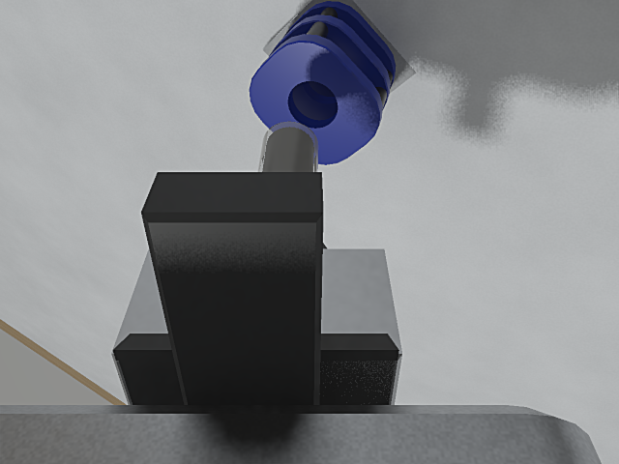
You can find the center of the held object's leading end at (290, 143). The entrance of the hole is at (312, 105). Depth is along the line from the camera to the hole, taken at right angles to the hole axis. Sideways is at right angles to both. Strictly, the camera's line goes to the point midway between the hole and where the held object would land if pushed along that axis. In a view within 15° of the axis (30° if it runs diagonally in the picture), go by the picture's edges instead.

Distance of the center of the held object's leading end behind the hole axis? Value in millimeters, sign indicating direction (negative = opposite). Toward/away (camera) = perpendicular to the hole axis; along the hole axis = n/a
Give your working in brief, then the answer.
Tip at (290, 143), hole at (312, 105)
Gap along the axis ≈ 26.9 mm
Pushed straight in, it lands at (317, 94)
Its miss has a component of 12.1 px toward the viewer
Scale that way ≈ 3.17 px/mm
Offset = 12.1 / 3.17 = 3.8 mm
So: -3.8
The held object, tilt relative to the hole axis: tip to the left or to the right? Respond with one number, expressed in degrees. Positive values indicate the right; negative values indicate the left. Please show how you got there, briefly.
Tip at (290, 143)
10 mm back along its center line: (288, 168)
If it were straight, that would be at (278, 165)
The difference has a component of 9.8 px to the right
At about 4.42 px/mm, that's 9.8 / 4.42 = 2.2 mm
Its back end leans asin(2.2 / 10) = 13° that way, so its tip points to the left
So: -13
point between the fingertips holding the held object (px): (281, 259)
